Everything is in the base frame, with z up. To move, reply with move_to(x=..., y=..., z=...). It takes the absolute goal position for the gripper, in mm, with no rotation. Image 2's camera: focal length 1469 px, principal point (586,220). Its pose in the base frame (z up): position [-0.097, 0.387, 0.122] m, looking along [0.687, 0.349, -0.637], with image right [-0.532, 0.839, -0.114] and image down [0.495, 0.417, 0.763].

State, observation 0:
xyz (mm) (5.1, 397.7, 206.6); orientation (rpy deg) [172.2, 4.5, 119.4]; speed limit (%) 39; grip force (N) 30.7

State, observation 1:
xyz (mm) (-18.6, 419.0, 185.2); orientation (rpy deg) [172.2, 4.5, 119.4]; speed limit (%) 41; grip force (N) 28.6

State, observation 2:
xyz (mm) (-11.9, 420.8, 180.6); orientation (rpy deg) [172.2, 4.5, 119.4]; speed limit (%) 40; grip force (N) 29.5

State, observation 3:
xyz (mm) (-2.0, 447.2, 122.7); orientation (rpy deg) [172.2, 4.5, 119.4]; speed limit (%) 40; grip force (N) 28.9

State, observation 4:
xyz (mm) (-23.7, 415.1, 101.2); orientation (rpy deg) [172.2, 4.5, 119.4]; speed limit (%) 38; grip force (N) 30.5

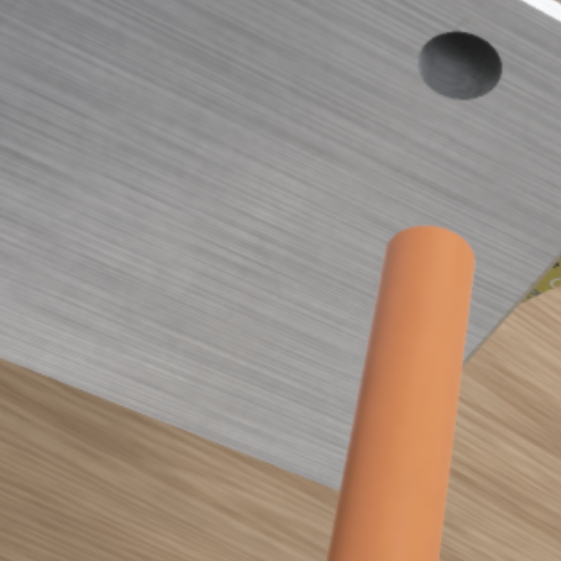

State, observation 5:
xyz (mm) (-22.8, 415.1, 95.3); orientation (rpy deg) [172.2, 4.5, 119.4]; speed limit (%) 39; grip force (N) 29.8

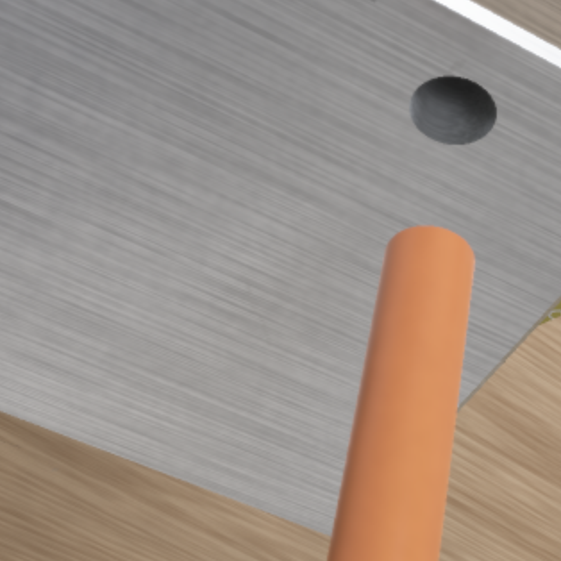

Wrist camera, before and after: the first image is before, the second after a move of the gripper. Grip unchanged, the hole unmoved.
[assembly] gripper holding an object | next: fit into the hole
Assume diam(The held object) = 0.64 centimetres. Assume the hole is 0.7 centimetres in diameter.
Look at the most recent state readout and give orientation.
[172.2, 4.5, 119.4]
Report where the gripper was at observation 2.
(-11.9, 420.8, 180.6)
